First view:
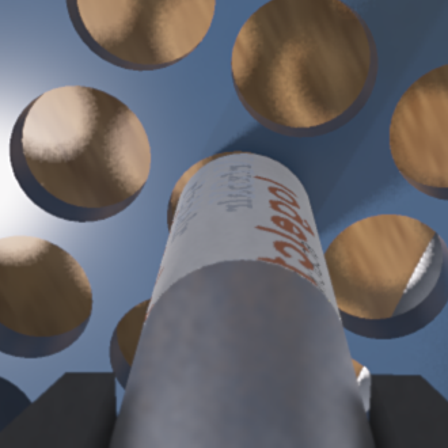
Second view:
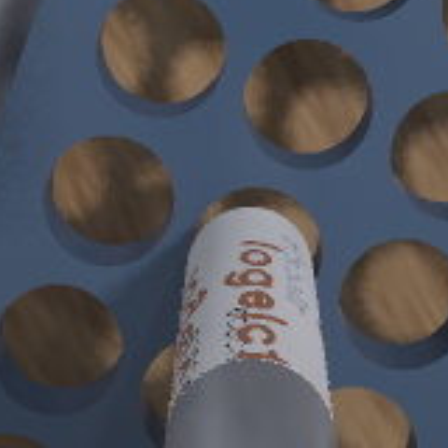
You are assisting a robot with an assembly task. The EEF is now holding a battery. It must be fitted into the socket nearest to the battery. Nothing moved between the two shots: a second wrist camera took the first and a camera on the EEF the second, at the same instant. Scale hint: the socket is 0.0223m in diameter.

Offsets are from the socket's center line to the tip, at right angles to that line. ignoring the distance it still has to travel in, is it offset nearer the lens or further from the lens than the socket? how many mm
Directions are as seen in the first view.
nearer the lens, 1 mm
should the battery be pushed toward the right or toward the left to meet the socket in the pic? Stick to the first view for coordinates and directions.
toward the left
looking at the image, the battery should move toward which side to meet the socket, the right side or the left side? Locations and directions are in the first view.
the left side
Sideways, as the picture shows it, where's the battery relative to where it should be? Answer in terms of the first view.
Too far right
